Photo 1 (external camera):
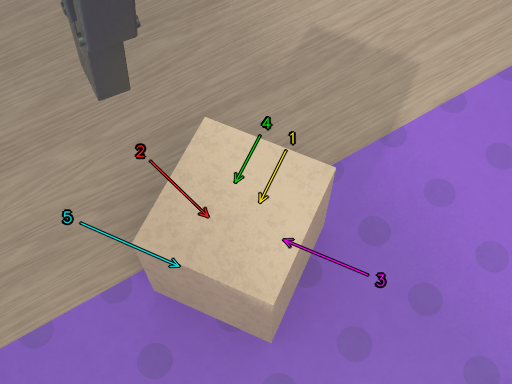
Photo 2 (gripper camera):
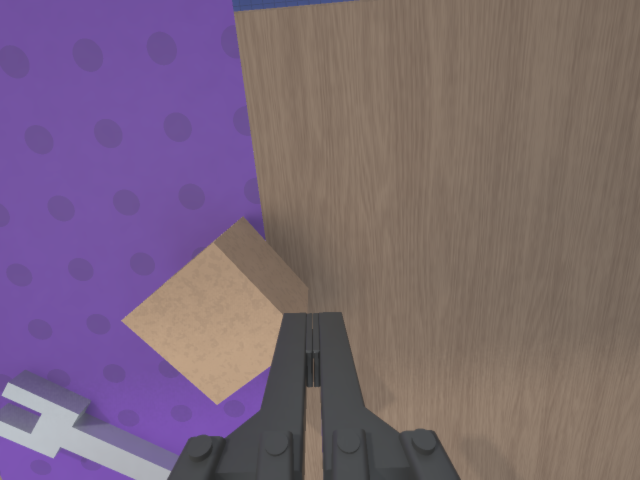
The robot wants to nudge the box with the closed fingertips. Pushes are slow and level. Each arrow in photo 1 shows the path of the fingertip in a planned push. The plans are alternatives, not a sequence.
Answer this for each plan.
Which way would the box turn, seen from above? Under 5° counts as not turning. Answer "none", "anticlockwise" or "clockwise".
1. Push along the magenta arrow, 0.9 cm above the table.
anticlockwise
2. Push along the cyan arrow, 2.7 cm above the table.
anticlockwise
